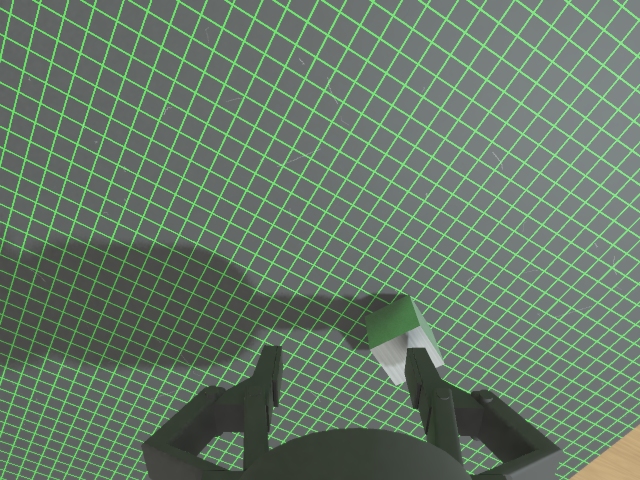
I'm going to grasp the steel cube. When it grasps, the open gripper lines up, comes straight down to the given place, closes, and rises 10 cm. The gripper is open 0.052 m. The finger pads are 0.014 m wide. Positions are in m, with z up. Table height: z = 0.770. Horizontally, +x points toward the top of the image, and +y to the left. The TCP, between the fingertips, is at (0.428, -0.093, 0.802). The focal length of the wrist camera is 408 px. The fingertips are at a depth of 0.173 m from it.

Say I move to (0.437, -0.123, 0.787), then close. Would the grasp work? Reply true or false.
false

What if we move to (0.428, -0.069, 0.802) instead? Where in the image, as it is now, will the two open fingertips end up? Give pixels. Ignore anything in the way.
(225, 357) and (347, 359)

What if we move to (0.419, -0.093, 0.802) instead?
(283, 374) and (403, 376)
